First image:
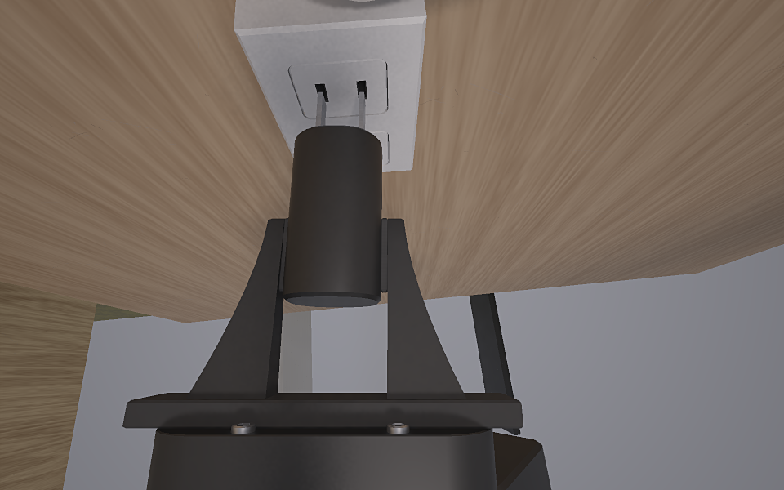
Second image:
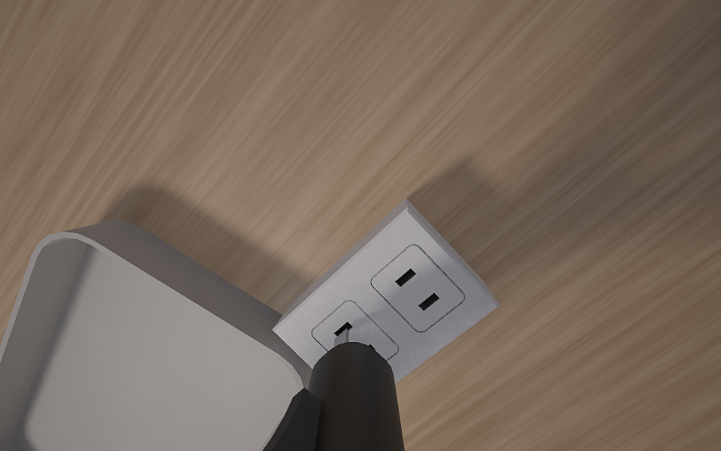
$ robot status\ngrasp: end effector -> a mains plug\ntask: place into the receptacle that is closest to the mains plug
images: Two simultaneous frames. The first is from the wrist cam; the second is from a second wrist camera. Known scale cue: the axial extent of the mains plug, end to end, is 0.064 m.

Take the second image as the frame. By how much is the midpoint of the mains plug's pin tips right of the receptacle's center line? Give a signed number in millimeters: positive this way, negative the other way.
0.0
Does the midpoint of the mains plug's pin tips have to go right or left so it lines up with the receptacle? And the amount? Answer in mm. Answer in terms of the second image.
0.0 mm
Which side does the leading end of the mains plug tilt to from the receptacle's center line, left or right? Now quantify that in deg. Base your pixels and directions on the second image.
left, 6.5°
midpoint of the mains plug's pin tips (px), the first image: (342, 98)
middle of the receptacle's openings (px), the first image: (342, 91)
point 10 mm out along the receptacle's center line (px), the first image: (343, 117)
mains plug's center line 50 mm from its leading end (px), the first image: (335, 251)
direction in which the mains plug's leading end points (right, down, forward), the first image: [0.00, -0.96, 0.27]
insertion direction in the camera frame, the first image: [-0.09, -0.94, 0.33]
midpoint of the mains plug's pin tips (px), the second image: (353, 345)
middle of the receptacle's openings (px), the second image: (354, 341)
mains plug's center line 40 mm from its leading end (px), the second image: (350, 432)
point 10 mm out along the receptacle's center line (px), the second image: (351, 356)
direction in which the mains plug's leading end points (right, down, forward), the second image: [0.00, -0.24, 0.97]
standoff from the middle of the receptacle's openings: 2.5 mm
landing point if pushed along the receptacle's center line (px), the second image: (354, 341)
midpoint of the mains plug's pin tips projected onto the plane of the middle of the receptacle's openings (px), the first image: (342, 91)
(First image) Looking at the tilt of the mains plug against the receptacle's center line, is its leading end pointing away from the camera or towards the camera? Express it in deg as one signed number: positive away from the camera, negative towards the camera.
-4.3
